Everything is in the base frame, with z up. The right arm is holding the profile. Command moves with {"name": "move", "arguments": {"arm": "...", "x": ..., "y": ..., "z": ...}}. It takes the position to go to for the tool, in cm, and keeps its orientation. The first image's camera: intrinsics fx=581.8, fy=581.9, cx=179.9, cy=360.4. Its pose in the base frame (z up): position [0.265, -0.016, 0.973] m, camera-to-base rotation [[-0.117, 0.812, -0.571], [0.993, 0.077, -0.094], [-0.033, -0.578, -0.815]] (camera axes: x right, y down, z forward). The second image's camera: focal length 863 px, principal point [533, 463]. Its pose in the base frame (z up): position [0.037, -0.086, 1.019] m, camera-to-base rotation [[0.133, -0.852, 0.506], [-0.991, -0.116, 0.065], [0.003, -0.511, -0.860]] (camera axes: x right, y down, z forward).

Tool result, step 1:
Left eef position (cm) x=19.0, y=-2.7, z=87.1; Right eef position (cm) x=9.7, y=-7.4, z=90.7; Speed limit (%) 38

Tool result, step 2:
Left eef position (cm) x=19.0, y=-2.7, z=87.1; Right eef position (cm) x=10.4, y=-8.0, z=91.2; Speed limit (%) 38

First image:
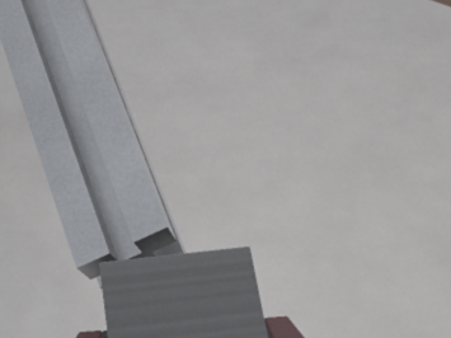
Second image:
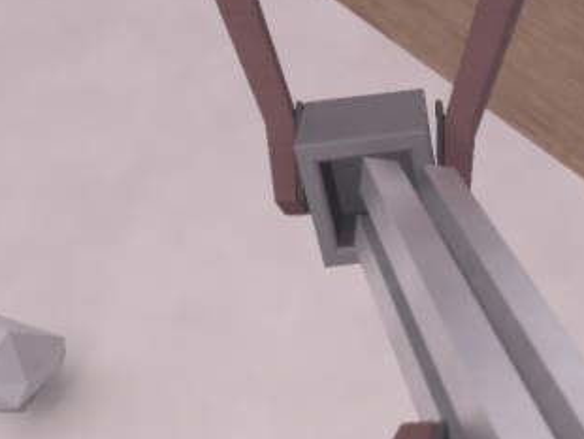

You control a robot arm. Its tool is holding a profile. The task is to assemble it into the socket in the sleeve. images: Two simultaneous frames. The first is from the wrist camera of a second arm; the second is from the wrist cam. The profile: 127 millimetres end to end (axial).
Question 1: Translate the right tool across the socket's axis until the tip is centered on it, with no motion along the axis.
{"name": "move", "arguments": {"arm": "right", "x": 10.2, "y": -7.3, "z": 91.2}}
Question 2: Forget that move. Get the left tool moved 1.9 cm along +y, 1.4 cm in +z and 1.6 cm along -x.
{"name": "move", "arguments": {"arm": "left", "x": 17.4, "y": -0.8, "z": 88.5}}
